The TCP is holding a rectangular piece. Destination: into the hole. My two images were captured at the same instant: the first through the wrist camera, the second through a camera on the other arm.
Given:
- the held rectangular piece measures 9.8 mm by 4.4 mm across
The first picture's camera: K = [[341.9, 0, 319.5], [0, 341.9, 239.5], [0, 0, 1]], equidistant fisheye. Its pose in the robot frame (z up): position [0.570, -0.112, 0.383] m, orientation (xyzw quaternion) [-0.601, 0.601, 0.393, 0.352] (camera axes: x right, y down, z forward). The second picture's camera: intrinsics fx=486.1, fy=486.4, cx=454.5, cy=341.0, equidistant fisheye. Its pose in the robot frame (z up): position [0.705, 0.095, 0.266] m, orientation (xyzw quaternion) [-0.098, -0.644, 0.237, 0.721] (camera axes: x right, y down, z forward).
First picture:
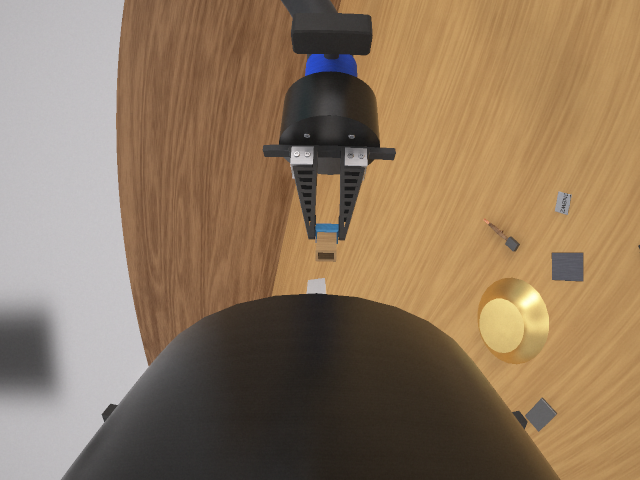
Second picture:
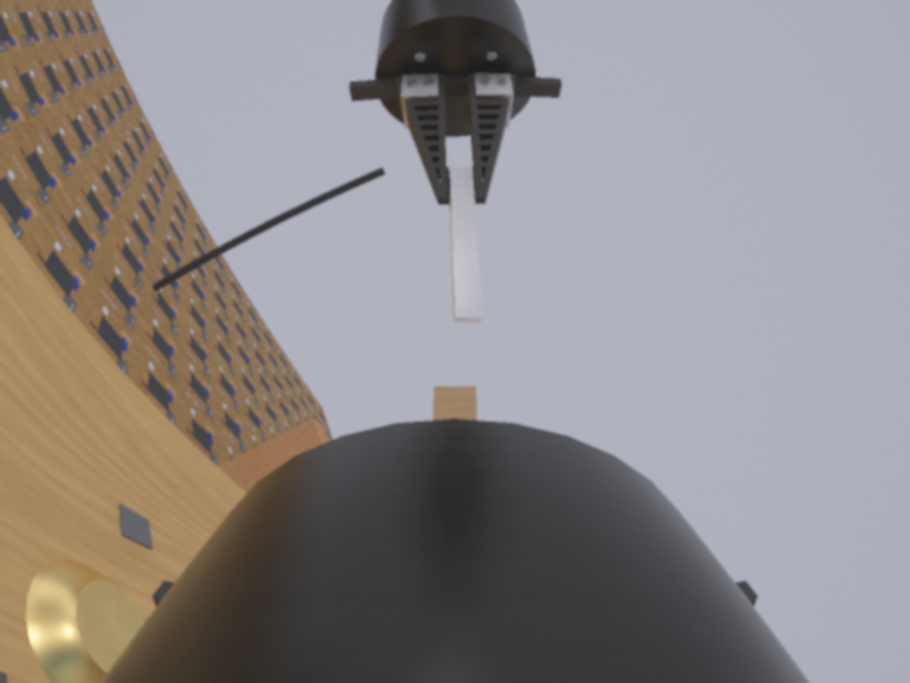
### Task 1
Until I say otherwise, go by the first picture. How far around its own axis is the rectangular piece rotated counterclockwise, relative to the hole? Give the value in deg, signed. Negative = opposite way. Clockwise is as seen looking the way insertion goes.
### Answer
9
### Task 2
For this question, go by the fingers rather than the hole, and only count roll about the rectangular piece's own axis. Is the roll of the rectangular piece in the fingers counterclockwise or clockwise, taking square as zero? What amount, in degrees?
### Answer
Counterclockwise, 9°
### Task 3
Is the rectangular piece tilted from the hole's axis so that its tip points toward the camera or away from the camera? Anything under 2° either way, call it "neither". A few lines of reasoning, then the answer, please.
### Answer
Tip at (316, 282)
10 mm back along its center line: (316, 288)
If it were straight, that would be at (316, 292)
The difference has a component of 4.2 px toward the camera
At about 1.47 px/mm, that's 4.2 / 1.47 = 2.9 mm
Its back end leans asin(2.9 / 10) = 17° that way, so its tip points away from the camera
So: Away
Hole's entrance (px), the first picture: (326, 256)
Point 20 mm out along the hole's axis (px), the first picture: (325, 273)
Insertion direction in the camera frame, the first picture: [0.04, -0.46, 0.88]
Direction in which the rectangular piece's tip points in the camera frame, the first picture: [0.00, -0.19, 0.98]
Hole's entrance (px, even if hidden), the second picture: (454, 393)
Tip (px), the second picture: (467, 320)
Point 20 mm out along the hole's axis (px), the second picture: (454, 343)
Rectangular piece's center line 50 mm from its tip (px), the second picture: (462, 207)
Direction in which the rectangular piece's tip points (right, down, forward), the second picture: [0.03, 0.93, -0.35]
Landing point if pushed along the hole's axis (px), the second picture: (469, 392)
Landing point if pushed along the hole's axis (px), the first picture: (318, 255)
